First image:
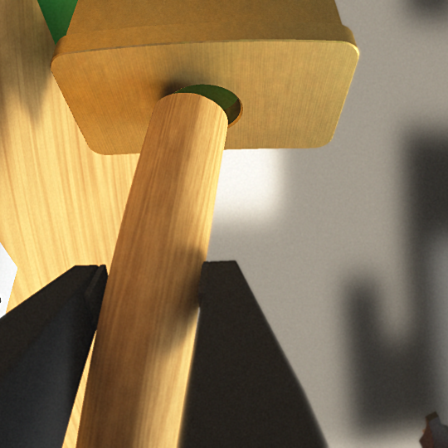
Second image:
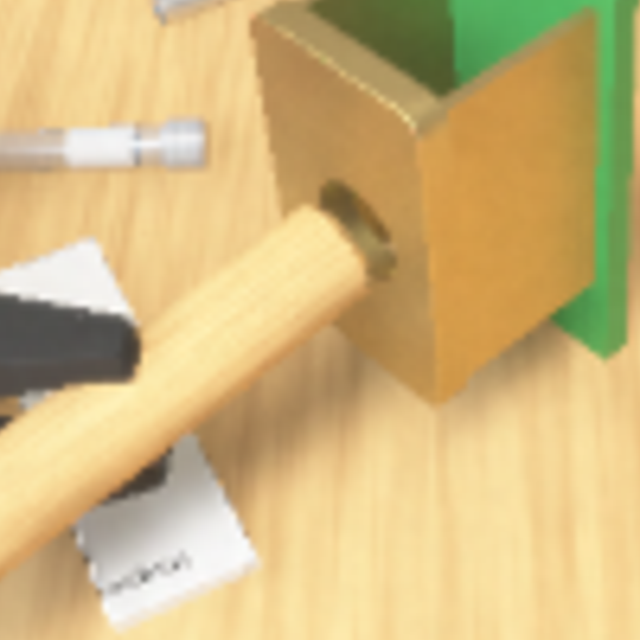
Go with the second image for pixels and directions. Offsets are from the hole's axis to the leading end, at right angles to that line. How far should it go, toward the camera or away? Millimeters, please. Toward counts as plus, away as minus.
+3.8 mm

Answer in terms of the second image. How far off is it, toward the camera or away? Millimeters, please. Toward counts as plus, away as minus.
-3.8 mm

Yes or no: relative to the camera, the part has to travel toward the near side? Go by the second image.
Yes

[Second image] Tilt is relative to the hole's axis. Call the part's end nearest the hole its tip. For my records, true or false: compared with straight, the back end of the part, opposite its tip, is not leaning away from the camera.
False

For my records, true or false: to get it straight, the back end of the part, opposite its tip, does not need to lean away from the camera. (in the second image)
True

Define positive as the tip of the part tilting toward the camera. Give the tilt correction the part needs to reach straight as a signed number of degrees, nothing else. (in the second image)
-8.7

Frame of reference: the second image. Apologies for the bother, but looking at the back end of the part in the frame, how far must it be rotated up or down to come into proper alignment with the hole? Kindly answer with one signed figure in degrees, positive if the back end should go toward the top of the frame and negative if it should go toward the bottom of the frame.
+3.1°
